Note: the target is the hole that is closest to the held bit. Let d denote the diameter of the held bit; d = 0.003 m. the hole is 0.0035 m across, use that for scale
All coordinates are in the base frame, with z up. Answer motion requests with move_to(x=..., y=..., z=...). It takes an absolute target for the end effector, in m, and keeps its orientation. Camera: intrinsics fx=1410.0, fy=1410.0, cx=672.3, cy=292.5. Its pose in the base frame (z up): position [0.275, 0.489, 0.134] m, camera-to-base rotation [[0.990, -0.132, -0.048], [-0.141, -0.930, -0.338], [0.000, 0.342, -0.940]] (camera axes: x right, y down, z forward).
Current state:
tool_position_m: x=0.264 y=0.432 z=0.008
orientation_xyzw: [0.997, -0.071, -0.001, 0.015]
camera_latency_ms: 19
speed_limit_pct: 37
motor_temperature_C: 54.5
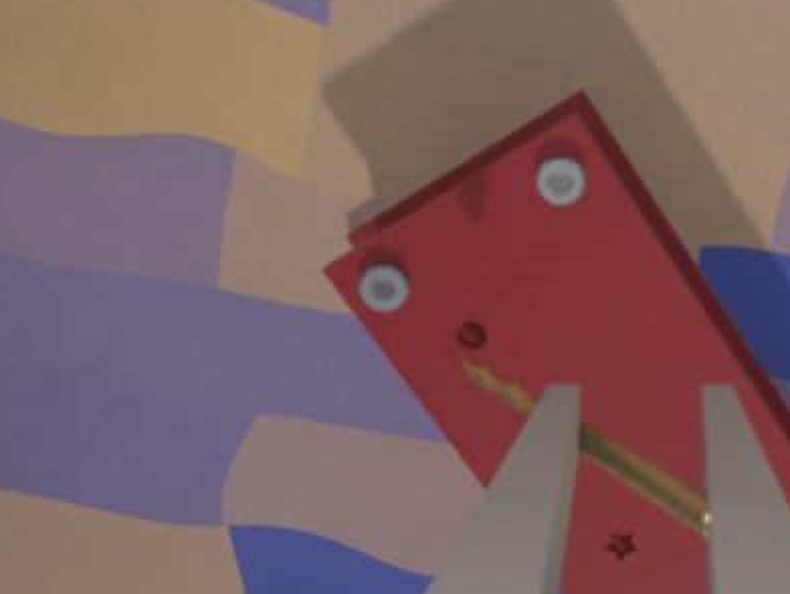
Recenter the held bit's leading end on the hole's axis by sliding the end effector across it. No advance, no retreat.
move_to(x=0.262, y=0.431, z=0.008)
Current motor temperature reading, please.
54.5 C
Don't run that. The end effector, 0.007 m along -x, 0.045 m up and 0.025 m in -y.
move_to(x=0.257, y=0.407, z=0.053)
